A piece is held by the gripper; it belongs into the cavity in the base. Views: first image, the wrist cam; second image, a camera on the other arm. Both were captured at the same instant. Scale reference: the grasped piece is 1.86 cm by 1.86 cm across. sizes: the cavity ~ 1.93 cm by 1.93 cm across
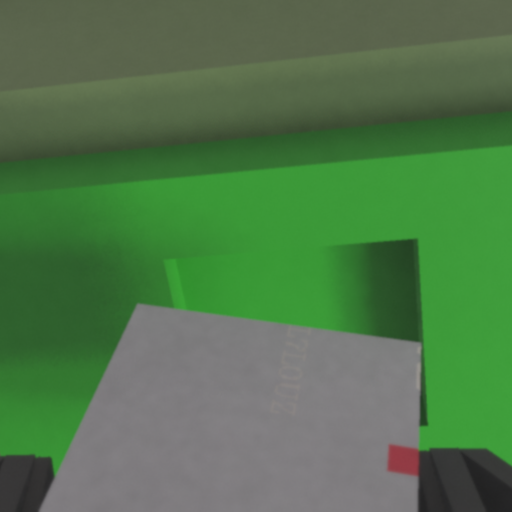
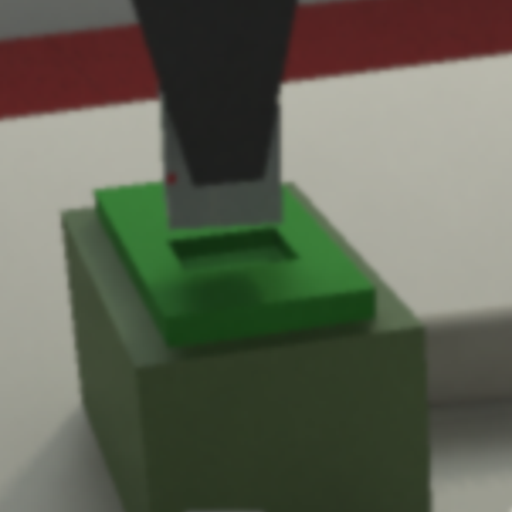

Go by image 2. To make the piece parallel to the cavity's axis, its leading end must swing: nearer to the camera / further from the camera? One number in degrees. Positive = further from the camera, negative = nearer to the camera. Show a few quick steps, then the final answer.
If it were straight, the piece would be seen about 73° from end-on
It's seen about 65° from end-on
Its back end leans 73 - 65 = 8° nearer to the camera, so its leading end points further from the camera
So: -8

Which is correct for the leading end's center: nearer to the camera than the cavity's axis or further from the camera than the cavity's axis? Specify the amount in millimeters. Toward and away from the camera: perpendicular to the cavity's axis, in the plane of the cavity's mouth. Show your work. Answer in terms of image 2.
Image 2: leading end at (221, 202), cavity at (232, 249)
Image 1: leading end at (273, 422), cavity at (302, 346)
Let g be the gap along the axis, d the offset away from image 2's camera, and s the offset to the right in image 2
s ≈ -1.1 mm
In image 2 it looks 8.0 mm out along the axis: 0.95 g + 0.31 d = 8.0
In image 1 it looks -2.1 mm across the axis (right is positive): 1.0 d - 0.09 s = -2.1
Solving: g = 9.1 mm, d = -2.2 mm
So: Nearer, 2.2 mm

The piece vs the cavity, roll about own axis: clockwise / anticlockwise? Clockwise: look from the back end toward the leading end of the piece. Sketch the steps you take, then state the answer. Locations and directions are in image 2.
Across its leading end, its midline runs from (165, 205) to (277, 199)
Matched to the cavity, that would run from (166, 209) to (275, 196)
So it's rolled about 8° clockwise
So: Clockwise

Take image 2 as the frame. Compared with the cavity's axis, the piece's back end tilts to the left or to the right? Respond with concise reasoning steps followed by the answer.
Leading end at (221, 202)
10 mm back along its center line: (219, 147)
If it were straight, that would be at (217, 144)
The difference has a component of 2.4 px to the right
At about 6.09 px/mm, that's 2.4 / 6.09 = 0.4 mm
Its back end leans asin(0.4 / 10) = 2° that way, so its leading end points to the left
So: Right

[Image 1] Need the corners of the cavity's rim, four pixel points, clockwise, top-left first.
(163, 259), (417, 238), (428, 426), (204, 438)

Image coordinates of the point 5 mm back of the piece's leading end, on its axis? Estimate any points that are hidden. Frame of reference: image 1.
(259, 483)

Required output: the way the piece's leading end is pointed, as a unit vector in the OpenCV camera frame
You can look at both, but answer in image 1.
[0.21, -0.48, 0.85]

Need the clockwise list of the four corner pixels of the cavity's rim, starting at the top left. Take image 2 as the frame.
(165, 240), (274, 226), (301, 259), (186, 274)

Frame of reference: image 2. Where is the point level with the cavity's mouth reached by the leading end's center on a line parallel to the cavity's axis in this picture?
(225, 254)

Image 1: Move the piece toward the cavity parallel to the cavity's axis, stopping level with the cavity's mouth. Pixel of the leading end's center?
(275, 334)

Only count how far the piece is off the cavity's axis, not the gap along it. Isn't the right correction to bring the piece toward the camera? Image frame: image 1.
No

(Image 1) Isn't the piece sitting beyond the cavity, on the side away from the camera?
No

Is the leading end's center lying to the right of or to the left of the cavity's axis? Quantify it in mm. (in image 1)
Left, 2.2 mm

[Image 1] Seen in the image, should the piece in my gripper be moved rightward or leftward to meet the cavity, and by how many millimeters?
Rightward, 2.2 mm
